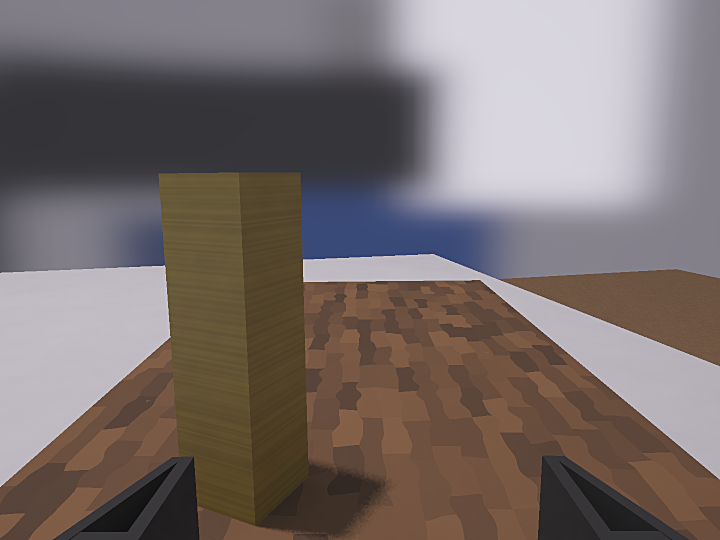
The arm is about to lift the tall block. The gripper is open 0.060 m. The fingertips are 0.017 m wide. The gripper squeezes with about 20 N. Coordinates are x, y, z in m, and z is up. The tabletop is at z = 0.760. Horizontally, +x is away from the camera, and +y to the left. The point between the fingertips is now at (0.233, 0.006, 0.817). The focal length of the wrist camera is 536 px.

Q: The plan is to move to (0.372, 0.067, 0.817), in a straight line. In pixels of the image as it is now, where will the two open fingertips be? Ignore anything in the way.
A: (151, 309) and (290, 308)

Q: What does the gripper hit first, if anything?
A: The tall block

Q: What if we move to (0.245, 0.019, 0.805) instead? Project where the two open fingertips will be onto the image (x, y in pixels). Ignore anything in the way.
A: (151, 523) and (449, 523)

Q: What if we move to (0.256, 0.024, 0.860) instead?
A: (126, 243) and (421, 241)

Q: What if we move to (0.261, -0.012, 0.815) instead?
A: (311, 438) and (577, 438)
